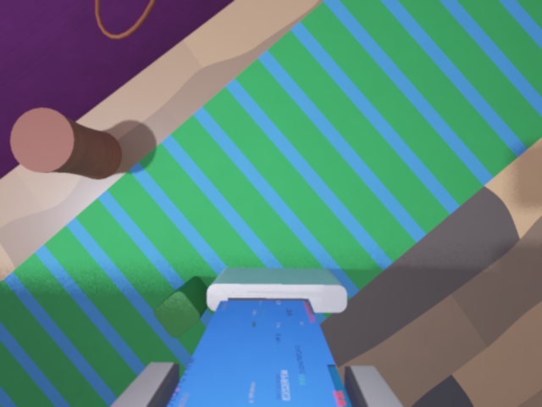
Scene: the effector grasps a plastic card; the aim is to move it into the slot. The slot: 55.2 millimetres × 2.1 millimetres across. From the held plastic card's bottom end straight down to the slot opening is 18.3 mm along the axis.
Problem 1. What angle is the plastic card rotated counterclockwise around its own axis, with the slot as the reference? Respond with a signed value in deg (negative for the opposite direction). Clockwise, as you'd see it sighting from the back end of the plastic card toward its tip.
0

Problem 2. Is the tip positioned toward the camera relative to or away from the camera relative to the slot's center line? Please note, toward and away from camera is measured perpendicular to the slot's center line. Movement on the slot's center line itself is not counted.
toward

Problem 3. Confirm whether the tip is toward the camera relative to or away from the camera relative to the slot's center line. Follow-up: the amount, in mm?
toward, 5.6 mm

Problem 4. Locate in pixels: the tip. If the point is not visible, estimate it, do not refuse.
(265, 301)

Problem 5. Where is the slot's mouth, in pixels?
(268, 299)

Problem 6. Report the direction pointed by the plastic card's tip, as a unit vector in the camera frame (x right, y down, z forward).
[0.00, -0.01, 1.00]

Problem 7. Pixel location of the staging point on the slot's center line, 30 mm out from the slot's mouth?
(266, 319)

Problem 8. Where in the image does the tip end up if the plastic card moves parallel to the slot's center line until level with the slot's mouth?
(266, 290)

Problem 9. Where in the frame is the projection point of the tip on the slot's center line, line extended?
(267, 310)
